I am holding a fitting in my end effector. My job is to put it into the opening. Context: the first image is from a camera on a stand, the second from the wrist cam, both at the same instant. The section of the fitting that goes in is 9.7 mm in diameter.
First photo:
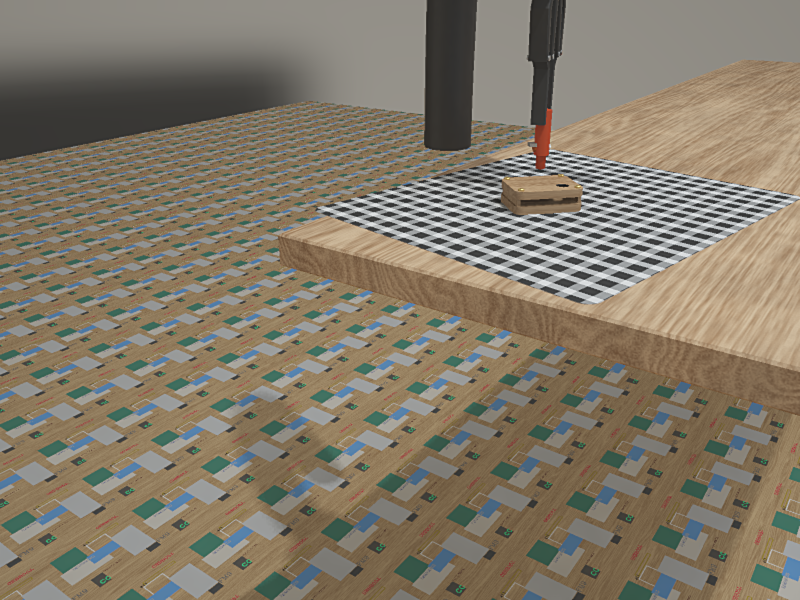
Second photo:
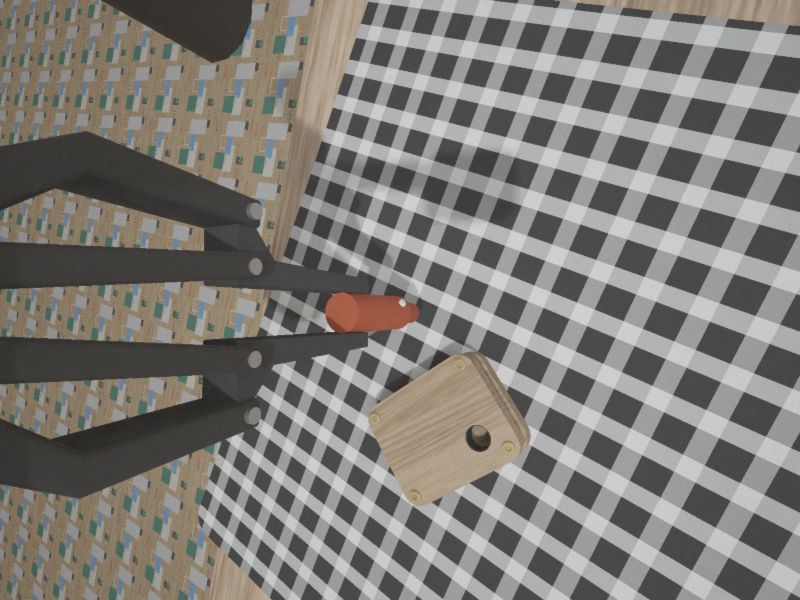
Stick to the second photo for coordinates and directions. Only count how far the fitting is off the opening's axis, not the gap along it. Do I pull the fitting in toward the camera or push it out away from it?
Pull it in toward the camera, 14.2 mm.
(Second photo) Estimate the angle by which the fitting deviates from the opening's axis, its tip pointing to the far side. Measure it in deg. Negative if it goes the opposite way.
0
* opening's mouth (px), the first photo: (562, 185)
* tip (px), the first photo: (540, 168)
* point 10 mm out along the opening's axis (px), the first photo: (563, 174)
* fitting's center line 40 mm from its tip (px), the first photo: (543, 127)
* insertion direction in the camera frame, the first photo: [0.01, 0.91, 0.41]
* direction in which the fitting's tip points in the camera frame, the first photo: [0.01, 0.91, 0.41]
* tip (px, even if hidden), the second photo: (410, 312)
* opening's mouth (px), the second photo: (478, 438)
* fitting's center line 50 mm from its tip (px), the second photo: (351, 312)
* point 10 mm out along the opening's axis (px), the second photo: (470, 444)
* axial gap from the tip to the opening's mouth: 0.2 mm
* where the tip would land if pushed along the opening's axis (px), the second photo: (410, 312)
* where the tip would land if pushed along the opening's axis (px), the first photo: (540, 168)
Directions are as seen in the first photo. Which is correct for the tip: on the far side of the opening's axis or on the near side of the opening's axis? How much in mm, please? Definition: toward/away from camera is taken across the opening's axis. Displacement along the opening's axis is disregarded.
far side, 60.9 mm
